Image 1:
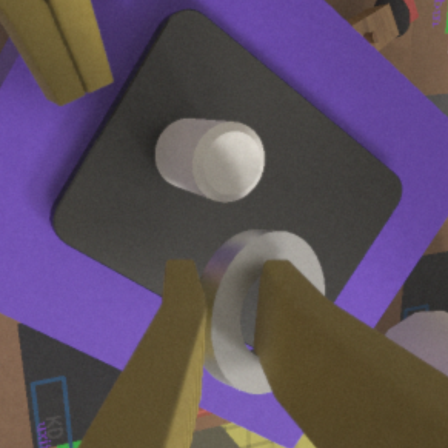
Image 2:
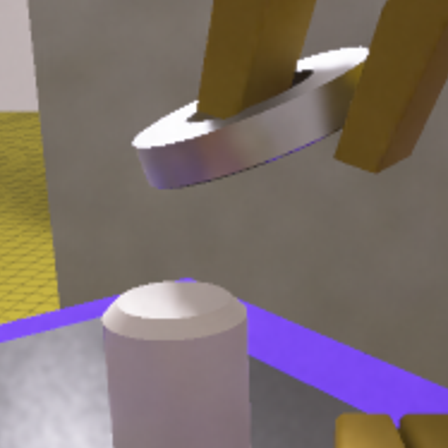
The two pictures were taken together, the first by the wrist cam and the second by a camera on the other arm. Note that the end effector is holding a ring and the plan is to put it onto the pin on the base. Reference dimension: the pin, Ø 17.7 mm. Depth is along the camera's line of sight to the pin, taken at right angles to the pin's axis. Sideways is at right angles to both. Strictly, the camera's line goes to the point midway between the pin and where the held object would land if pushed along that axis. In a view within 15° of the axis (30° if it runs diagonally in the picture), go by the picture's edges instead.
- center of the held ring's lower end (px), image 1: [251, 308]
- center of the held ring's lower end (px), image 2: [263, 138]
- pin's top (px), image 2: [173, 299]
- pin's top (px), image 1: [232, 163]
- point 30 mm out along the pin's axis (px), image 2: [158, 37]
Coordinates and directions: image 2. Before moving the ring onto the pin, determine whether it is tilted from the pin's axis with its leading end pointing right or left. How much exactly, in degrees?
right, 18°
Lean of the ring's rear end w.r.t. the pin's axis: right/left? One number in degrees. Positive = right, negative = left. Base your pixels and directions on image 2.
-18
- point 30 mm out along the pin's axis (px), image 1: [314, 182]
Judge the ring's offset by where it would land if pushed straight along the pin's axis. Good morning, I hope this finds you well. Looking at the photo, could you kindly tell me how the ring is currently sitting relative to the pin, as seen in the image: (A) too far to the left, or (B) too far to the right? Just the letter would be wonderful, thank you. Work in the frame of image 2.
B
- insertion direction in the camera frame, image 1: [-0.29, -0.27, 0.92]
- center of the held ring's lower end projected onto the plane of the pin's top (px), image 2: [265, 234]
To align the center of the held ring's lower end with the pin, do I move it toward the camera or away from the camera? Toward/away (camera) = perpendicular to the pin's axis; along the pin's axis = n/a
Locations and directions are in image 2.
toward
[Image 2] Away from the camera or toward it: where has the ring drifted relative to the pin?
Away from it
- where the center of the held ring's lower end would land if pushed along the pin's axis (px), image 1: [222, 288]
